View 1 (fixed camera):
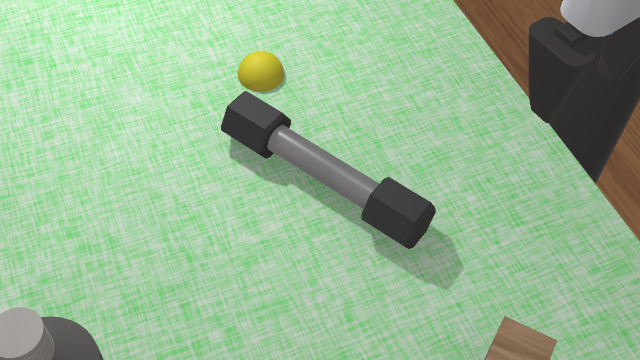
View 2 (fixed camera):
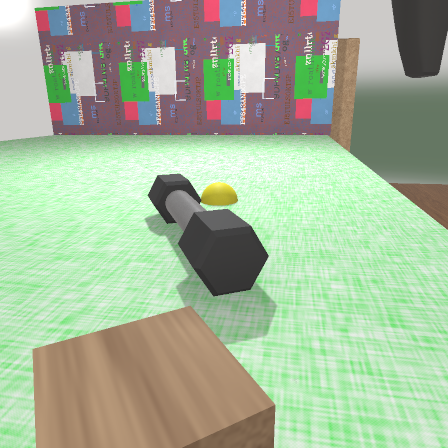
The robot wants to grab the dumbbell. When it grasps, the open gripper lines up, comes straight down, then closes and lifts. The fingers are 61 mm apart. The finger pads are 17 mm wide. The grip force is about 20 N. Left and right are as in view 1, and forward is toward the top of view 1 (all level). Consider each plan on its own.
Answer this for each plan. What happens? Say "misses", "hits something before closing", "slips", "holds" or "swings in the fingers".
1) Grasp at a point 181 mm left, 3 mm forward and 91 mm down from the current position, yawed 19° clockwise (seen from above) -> slips
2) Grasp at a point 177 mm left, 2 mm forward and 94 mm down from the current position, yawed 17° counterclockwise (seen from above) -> holds
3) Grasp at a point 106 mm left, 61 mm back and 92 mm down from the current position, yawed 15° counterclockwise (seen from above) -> slips
